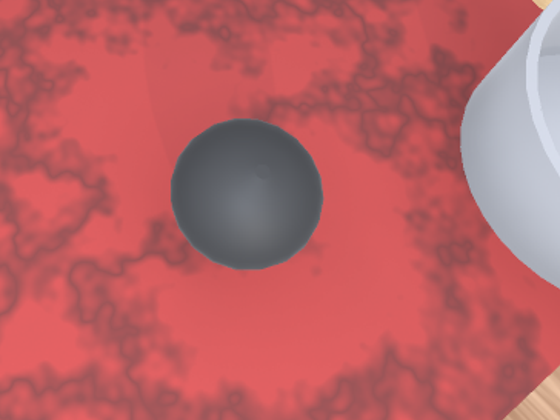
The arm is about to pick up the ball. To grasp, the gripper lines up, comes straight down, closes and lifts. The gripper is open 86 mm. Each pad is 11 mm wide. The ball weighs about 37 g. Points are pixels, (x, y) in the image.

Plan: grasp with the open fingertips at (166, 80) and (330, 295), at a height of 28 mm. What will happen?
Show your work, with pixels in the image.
Way in: clear.
The fingers overlap it by 21 mm from their tips.
Width at the pads: 47 mm
Once gripped, the pads press on it about 10° from head-on.
Weight: about 37 g
Center of mass: (244, 192), 1 mm horizontally from the middle of where it's gripped
The pads can hold that.
Answer: It's held firmly, and lifts cleanly.
